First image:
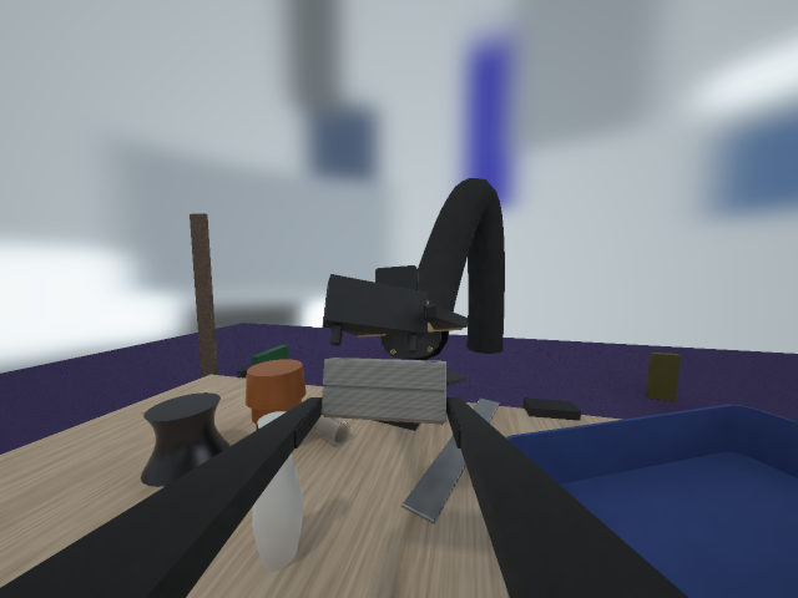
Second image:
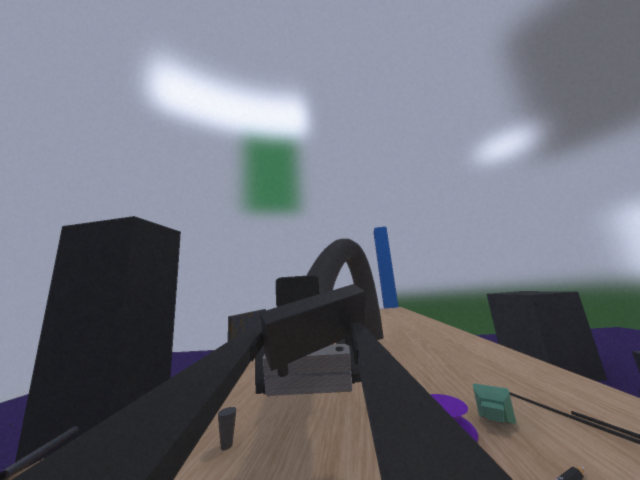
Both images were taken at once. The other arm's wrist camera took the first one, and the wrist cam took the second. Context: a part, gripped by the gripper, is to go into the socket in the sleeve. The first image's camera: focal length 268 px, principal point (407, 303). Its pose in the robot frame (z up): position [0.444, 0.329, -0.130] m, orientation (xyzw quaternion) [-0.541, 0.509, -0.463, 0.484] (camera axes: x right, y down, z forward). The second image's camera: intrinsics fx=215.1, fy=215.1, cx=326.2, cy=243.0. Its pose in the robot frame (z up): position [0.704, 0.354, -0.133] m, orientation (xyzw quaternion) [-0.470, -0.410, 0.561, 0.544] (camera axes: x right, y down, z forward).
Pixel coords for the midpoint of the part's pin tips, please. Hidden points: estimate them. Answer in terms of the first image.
(376, 349)

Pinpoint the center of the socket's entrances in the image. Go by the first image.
(386, 360)

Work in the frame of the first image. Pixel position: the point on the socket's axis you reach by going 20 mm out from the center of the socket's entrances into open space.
(387, 315)

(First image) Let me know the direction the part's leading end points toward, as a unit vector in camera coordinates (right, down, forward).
[0.00, 0.92, -0.39]

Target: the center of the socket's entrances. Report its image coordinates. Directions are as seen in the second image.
(307, 350)

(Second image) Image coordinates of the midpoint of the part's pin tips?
(318, 357)

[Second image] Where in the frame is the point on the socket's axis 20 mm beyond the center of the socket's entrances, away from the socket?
(304, 318)

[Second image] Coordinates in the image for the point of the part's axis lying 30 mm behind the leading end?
(316, 309)

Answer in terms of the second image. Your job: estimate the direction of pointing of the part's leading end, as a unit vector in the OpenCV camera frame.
[0.02, 0.96, 0.27]

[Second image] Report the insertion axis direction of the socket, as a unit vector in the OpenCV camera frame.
[0.07, 1.00, 0.02]

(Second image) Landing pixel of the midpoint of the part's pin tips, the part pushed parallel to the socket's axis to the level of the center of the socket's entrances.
(319, 364)

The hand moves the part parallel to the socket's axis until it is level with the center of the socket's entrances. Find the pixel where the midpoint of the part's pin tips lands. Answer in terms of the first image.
(375, 357)

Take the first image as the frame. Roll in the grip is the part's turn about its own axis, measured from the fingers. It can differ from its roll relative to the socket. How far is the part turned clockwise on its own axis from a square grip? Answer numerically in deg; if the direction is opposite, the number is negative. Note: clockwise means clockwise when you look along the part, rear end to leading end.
-31

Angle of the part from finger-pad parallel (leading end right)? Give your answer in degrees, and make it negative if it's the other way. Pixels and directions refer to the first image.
-2

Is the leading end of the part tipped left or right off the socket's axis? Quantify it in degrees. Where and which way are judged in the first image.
0 degrees

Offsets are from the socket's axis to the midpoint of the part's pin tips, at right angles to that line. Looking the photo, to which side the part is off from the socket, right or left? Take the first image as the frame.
Left

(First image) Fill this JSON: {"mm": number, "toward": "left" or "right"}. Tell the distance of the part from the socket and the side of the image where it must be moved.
{"mm": 5, "toward": "right"}

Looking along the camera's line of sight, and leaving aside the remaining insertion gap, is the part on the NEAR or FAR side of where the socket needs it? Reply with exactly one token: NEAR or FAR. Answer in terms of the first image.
FAR

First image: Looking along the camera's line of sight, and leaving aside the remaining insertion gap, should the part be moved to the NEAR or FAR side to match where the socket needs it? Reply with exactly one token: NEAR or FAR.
NEAR

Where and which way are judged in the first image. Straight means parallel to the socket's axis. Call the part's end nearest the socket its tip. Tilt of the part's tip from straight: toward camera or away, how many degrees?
Toward, 15°

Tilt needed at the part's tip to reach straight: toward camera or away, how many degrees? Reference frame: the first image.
Away, 15°

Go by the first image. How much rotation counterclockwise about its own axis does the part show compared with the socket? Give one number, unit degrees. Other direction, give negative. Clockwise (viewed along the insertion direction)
+30
